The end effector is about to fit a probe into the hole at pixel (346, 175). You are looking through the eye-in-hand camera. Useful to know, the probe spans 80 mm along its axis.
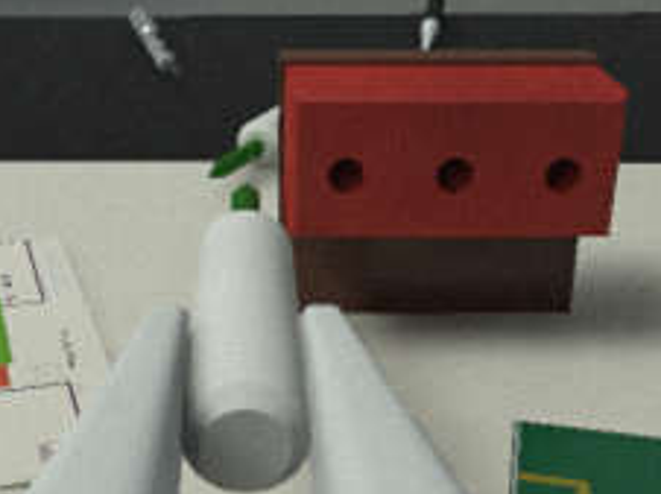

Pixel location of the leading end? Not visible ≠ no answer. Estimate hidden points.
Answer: [245, 185]
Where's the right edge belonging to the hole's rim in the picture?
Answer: [364, 173]
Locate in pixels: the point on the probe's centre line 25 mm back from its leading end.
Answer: [245, 242]
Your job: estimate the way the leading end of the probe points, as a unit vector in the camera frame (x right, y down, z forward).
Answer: [0.00, -0.40, 0.92]
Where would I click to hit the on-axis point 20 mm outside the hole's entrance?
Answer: [357, 218]
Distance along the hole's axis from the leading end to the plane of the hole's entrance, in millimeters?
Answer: 3.0 mm
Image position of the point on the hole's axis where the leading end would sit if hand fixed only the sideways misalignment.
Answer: [347, 181]
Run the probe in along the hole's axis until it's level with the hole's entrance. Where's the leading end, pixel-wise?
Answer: [245, 179]
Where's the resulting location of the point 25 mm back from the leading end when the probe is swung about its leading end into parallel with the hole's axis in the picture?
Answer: [246, 241]
